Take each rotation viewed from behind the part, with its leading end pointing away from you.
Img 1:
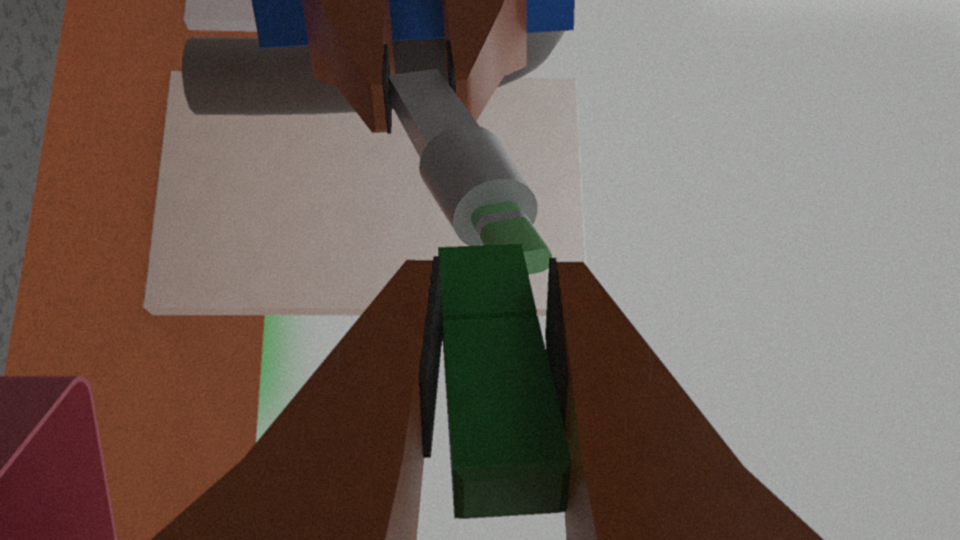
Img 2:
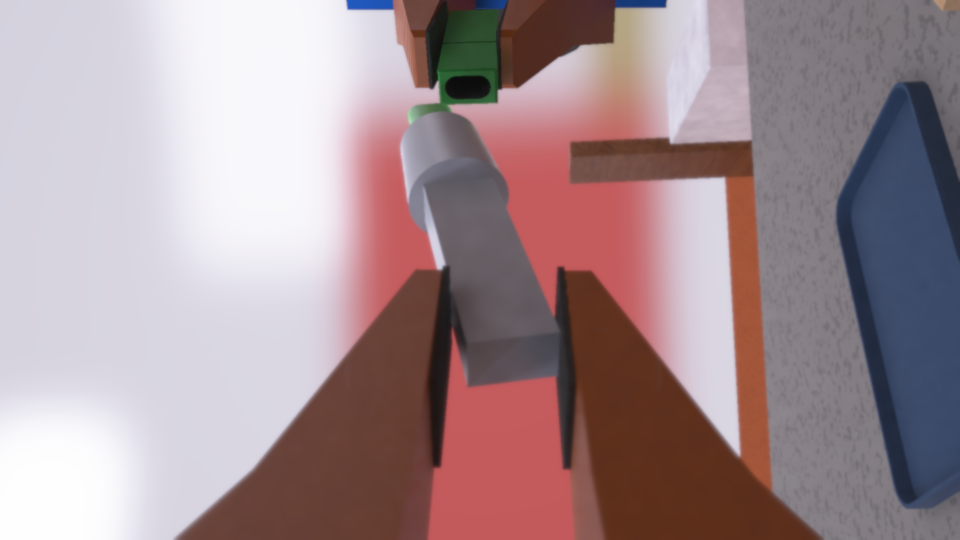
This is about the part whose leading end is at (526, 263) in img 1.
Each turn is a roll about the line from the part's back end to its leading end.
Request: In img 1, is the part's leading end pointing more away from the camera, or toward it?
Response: Toward
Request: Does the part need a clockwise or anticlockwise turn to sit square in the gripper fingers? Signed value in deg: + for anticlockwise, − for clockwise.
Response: 0
